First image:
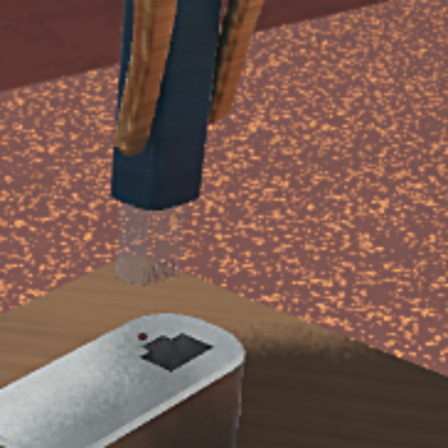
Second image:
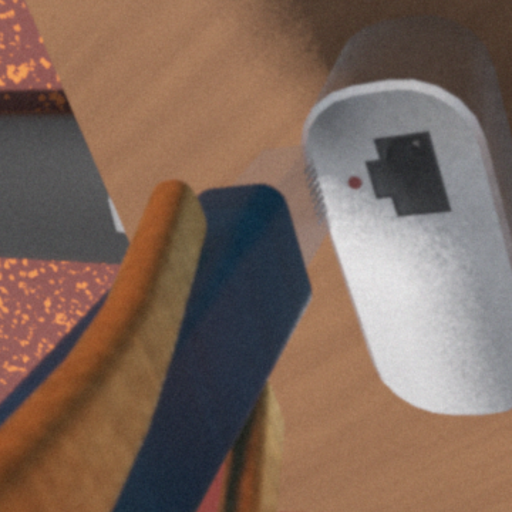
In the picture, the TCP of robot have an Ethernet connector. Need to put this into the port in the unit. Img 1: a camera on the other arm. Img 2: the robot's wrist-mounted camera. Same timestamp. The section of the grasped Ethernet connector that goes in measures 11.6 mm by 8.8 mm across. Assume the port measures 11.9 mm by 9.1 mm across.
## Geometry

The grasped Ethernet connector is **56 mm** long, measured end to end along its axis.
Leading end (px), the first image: [147, 276]
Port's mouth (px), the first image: [176, 352]
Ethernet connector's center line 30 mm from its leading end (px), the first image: [162, 115]
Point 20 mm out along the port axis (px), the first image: [182, 253]
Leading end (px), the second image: [298, 186]
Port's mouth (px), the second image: [412, 175]
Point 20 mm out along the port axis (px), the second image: [389, 270]
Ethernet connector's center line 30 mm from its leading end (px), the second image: [196, 327]
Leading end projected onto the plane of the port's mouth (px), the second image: [315, 149]
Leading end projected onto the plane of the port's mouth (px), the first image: [146, 319]
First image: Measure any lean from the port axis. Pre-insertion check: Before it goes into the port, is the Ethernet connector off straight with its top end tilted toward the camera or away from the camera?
Its top end is tilted 7° away from the camera.
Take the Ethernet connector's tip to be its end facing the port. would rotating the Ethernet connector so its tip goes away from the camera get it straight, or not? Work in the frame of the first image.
yes
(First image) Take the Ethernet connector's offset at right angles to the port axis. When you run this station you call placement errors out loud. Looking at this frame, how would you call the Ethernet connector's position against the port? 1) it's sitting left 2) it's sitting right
1
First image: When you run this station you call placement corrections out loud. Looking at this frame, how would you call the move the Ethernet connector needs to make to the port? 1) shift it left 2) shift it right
2
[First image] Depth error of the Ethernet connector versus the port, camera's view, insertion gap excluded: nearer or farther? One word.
farther
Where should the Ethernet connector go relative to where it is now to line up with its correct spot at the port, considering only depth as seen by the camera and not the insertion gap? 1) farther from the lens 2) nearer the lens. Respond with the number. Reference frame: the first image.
2
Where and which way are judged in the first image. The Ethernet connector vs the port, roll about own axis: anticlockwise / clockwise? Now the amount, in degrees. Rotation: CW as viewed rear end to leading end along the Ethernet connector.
0°
